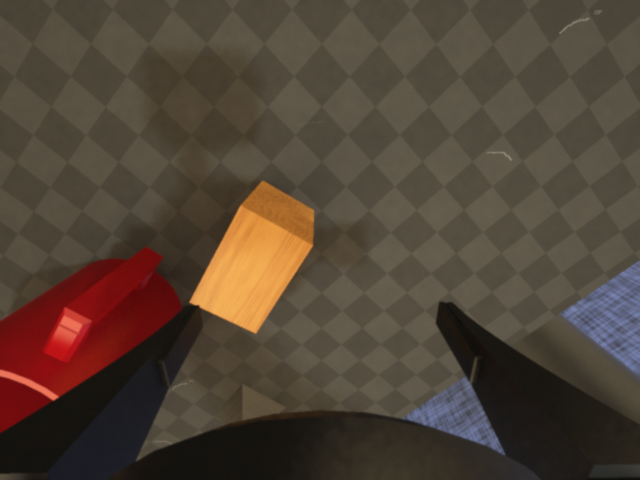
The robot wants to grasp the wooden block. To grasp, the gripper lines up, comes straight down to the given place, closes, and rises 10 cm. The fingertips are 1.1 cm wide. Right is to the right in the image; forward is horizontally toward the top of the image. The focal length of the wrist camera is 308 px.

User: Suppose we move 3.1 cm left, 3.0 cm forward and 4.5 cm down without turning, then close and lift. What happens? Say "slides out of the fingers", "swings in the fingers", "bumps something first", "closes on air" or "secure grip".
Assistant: slides out of the fingers
